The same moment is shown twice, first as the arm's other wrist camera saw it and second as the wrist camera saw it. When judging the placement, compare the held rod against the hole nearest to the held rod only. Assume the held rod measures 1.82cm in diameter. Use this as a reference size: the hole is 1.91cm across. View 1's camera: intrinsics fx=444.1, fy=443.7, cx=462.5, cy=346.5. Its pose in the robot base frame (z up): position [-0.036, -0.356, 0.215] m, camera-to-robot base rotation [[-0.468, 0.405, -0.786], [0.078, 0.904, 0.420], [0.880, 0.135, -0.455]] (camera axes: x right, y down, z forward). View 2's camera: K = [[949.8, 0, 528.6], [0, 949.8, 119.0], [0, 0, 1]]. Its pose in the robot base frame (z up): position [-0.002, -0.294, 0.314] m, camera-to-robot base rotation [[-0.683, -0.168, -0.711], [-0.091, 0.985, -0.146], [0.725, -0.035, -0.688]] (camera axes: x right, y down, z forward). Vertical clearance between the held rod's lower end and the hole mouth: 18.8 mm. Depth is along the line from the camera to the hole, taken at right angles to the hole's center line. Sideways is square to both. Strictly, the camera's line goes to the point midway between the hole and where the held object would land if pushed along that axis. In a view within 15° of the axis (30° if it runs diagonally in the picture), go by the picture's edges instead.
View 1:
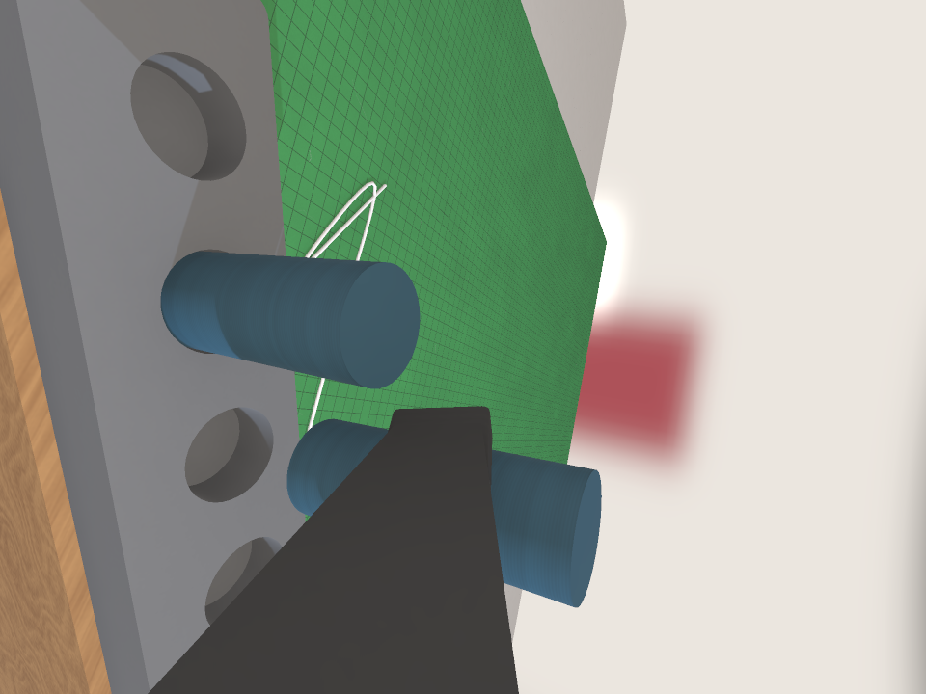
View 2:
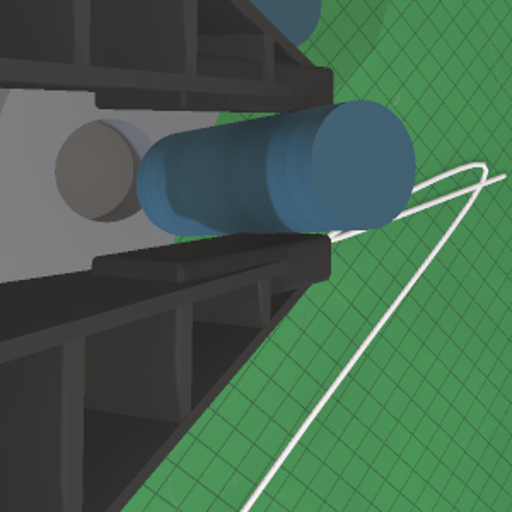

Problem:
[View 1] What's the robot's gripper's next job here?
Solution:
Tilt the held rod's tail end 3.0 deg down in the image and 2.6 deg away from the camera, pivoting on its tip. Shift the held rod 3.7 mm down in the image and 4.9 mm towards the camera. Then push it straight in.
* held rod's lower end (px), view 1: [325, 466]
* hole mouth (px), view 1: [233, 454]
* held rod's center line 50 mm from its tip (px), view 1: [587, 535]
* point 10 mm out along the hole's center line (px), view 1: [267, 467]
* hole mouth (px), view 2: [109, 170]
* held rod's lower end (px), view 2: [187, 183]
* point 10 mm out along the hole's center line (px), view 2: [133, 170]
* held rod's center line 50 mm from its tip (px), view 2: [365, 164]
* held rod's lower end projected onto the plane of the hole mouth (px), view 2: [139, 182]
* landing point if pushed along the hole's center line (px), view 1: [260, 443]
